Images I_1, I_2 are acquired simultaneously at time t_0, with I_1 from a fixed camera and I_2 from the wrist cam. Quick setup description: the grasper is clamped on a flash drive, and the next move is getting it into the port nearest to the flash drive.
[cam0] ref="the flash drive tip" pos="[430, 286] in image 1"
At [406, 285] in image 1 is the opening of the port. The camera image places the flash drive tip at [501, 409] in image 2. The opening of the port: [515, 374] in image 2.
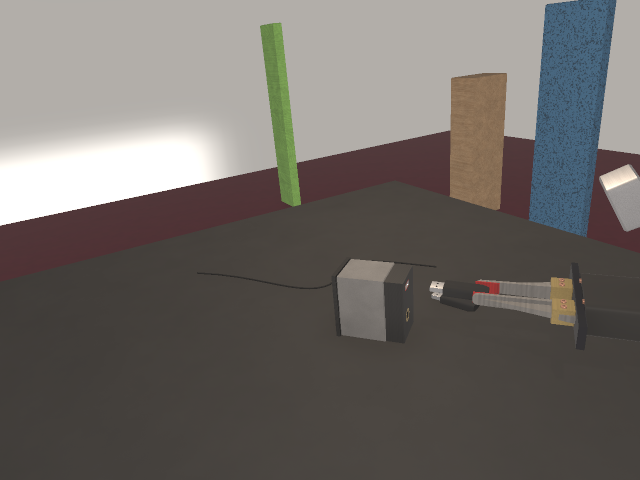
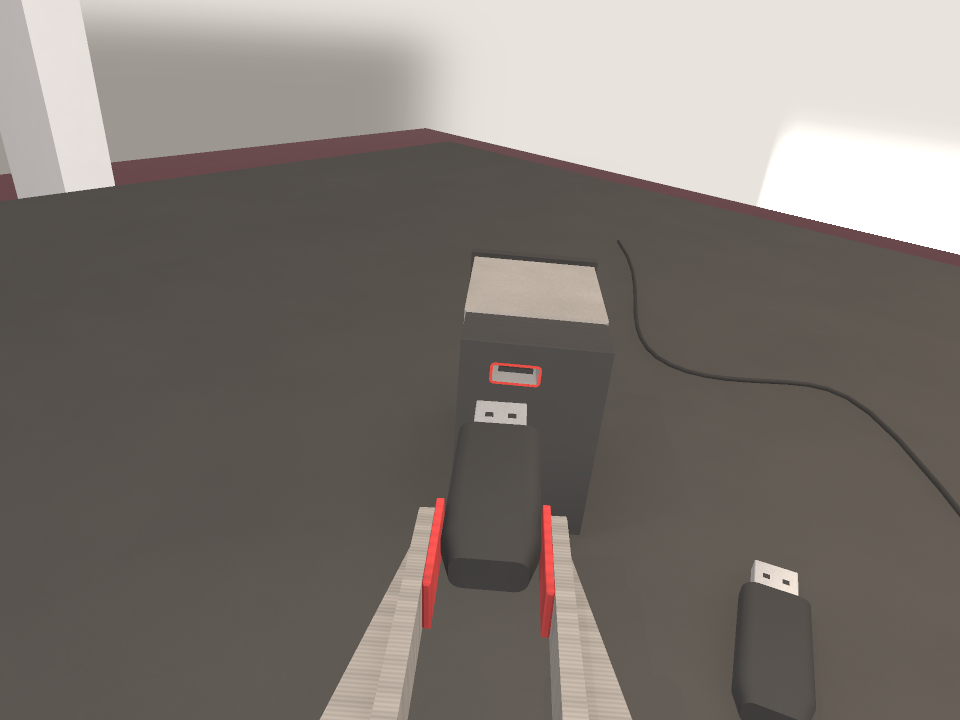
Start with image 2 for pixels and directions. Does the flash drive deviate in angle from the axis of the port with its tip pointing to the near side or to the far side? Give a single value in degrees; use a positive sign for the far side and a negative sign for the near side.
-2

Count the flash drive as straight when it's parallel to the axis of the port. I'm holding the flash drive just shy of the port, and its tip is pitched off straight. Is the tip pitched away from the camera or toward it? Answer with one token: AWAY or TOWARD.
TOWARD

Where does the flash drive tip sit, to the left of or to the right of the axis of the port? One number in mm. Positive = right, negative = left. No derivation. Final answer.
-3.2

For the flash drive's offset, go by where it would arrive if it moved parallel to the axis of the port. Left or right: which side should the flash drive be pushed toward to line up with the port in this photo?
right

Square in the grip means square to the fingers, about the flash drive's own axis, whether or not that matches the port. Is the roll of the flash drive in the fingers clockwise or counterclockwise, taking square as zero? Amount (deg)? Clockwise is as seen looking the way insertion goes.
0°

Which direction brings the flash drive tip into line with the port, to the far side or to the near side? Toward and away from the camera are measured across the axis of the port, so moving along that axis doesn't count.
Far side

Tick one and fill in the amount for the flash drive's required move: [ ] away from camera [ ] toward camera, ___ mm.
Away from camera, 3.7 mm

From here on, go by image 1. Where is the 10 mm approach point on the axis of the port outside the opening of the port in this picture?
[417, 286]

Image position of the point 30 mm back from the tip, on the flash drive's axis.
[464, 290]

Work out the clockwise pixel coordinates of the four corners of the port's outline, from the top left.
[408, 279], [408, 284], [405, 290], [405, 285]

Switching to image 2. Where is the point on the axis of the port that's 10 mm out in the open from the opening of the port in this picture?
[514, 393]

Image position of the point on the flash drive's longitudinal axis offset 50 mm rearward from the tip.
[488, 571]

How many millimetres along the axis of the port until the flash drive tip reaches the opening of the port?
23.3 mm

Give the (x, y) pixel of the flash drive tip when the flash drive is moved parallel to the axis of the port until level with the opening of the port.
[503, 362]

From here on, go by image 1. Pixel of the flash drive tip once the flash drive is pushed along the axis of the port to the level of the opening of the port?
[406, 283]

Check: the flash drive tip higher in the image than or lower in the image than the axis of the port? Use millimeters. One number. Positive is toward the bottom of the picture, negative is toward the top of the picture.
-1.4
